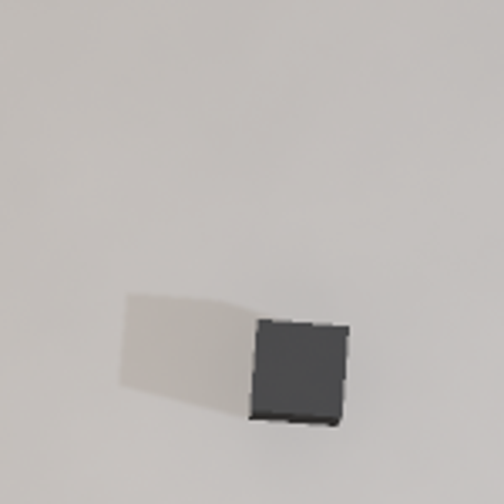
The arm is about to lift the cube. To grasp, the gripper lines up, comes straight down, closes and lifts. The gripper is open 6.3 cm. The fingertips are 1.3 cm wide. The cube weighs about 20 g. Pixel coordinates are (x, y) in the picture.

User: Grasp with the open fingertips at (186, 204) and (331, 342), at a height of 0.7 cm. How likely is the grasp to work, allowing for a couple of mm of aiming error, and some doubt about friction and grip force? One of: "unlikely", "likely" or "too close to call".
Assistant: unlikely
